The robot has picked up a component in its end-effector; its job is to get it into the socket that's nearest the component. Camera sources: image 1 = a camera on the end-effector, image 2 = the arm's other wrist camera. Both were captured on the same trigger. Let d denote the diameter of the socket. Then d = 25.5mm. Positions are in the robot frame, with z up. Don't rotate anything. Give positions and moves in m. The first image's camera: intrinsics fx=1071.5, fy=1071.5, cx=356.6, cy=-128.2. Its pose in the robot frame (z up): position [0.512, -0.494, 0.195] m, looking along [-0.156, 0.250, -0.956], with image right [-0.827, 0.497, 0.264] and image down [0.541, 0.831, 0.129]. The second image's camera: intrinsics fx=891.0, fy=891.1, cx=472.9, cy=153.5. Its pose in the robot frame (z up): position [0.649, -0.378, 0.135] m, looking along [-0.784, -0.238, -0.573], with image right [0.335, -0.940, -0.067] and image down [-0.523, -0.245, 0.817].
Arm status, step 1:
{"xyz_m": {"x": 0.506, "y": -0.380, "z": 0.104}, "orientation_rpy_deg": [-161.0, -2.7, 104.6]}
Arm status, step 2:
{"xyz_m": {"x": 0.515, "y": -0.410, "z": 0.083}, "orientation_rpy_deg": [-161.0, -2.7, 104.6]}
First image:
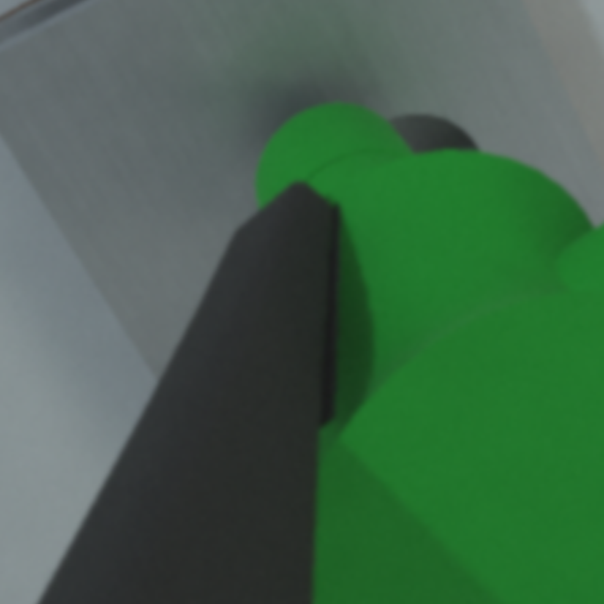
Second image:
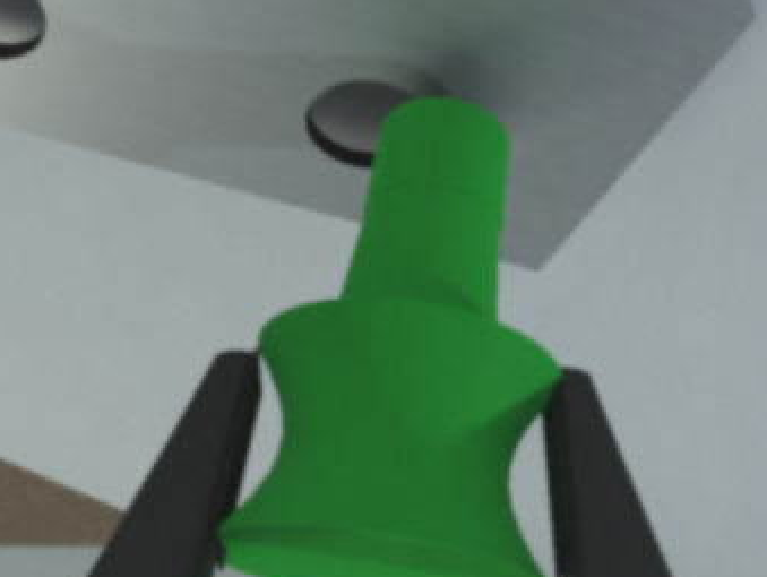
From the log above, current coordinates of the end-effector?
{"x": 0.515, "y": -0.410, "z": 0.083}
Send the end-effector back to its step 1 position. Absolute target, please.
{"x": 0.506, "y": -0.380, "z": 0.104}
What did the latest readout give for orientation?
[-161.0, -2.7, 104.6]
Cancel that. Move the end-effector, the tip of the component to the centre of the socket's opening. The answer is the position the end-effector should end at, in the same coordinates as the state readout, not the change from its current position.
{"x": 0.504, "y": -0.397, "z": 0.077}
